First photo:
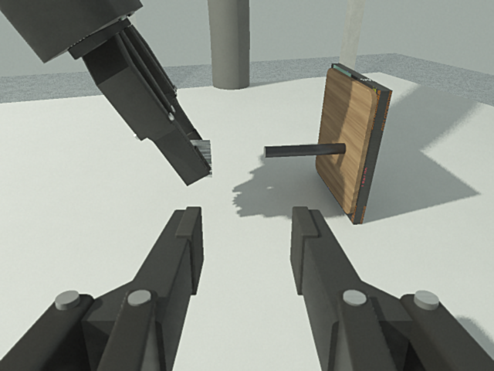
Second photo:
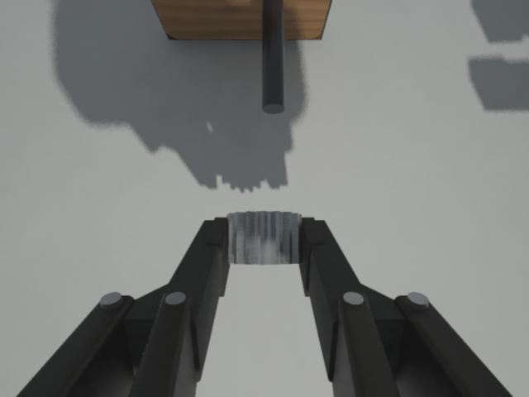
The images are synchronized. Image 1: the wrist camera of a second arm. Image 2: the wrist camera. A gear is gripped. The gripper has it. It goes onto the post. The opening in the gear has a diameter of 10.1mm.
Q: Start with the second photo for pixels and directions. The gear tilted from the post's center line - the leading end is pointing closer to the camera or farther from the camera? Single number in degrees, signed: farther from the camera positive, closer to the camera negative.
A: 0

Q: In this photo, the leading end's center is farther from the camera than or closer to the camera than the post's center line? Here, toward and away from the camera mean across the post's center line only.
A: Farther

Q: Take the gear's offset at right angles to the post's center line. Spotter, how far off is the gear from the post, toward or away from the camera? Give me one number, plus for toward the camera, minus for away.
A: -5 mm

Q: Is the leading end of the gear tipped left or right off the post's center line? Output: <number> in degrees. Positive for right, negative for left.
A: 0

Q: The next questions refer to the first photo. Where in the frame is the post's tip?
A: (264, 152)

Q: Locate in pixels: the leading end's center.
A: (211, 158)

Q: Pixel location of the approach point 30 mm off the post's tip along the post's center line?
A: (226, 153)

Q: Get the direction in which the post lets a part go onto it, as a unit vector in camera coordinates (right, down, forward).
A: [0.99, -0.06, 0.13]

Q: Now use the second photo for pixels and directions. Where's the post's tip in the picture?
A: (273, 109)

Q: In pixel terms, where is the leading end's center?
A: (264, 214)

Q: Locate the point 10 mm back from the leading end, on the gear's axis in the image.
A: (264, 240)

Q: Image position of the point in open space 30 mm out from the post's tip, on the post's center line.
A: (273, 183)

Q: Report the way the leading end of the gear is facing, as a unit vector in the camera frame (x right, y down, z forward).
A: [0.00, -0.99, 0.15]

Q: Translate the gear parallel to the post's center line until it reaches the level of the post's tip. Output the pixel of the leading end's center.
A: (264, 114)

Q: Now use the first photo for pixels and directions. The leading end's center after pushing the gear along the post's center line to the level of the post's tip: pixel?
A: (263, 156)

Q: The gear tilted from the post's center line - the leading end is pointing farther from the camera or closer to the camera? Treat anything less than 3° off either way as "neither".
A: neither
